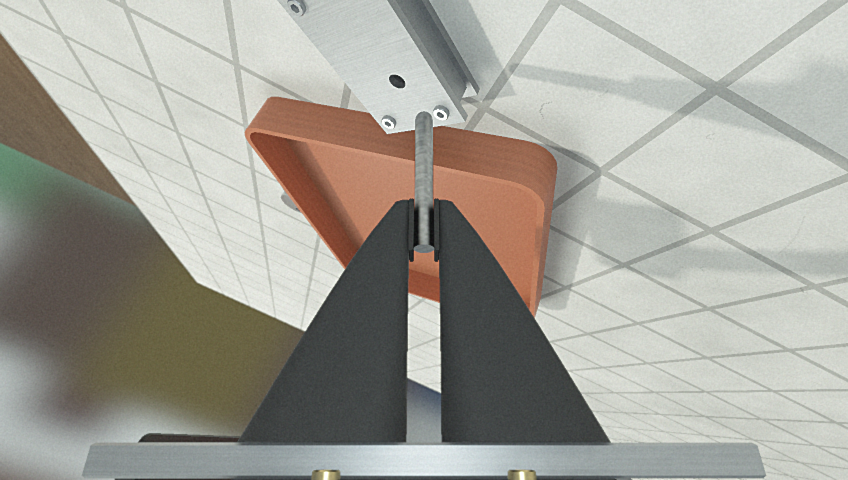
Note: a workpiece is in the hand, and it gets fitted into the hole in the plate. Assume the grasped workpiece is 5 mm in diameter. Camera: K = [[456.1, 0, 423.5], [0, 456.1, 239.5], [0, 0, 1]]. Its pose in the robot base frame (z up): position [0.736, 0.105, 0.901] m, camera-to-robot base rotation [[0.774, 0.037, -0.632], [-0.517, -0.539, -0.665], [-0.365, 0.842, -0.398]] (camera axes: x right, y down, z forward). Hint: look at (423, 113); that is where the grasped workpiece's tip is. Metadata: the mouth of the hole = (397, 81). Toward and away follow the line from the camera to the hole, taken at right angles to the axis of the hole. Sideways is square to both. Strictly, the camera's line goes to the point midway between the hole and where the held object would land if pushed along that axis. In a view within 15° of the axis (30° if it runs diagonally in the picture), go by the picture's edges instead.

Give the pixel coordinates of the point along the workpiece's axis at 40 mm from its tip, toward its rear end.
(423, 240)

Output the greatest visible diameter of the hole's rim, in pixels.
19 px

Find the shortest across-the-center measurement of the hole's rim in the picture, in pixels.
12 px

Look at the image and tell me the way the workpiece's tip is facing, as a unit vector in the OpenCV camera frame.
[0.00, -0.90, 0.44]

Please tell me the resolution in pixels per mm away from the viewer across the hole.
2.2

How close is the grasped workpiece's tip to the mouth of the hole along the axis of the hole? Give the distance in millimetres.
8.0 mm

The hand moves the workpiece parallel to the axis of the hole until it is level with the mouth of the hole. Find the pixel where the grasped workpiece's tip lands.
(434, 93)

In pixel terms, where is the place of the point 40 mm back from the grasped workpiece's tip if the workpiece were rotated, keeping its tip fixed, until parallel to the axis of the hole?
(365, 230)

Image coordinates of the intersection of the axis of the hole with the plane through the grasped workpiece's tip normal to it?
(386, 101)

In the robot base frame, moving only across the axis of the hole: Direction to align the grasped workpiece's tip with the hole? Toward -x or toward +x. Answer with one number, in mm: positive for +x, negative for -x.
-9.4

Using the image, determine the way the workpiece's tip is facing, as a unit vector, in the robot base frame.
[-0.31, 0.19, -0.93]

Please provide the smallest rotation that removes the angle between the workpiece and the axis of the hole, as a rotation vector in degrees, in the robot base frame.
[-11, -18, 0]

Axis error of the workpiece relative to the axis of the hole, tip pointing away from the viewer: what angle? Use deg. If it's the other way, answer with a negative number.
+8

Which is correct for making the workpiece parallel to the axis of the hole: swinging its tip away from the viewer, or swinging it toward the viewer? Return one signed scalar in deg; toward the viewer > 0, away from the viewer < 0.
+8

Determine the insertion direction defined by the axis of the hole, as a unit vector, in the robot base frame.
[0.00, 0.00, -1.00]

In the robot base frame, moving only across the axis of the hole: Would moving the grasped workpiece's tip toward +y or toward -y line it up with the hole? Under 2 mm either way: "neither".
+y
